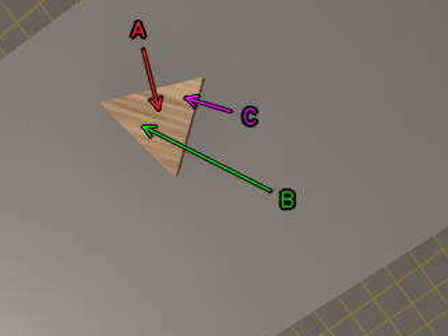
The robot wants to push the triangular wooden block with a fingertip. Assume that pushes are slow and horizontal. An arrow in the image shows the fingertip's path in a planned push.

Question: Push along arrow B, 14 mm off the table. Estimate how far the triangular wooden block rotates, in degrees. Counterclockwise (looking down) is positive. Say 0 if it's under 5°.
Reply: -60
